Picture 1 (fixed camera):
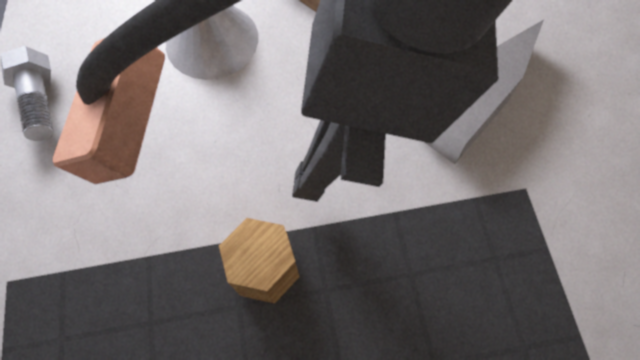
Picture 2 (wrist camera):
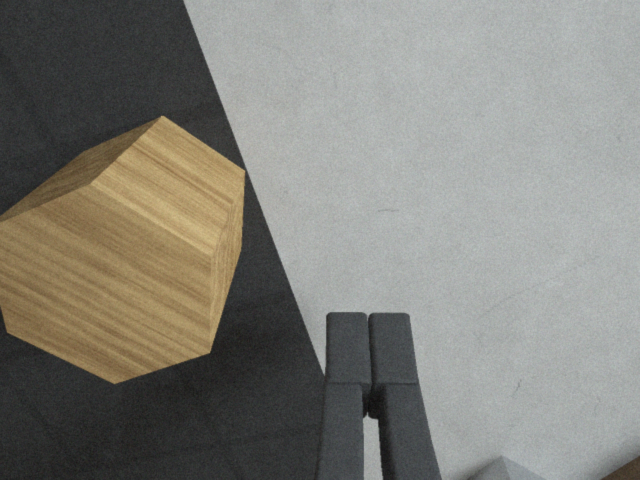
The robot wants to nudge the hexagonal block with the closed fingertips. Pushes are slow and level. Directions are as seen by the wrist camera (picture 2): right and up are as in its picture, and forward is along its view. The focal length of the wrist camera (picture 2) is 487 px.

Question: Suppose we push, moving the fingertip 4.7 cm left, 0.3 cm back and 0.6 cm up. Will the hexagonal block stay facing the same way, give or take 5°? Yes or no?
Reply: No
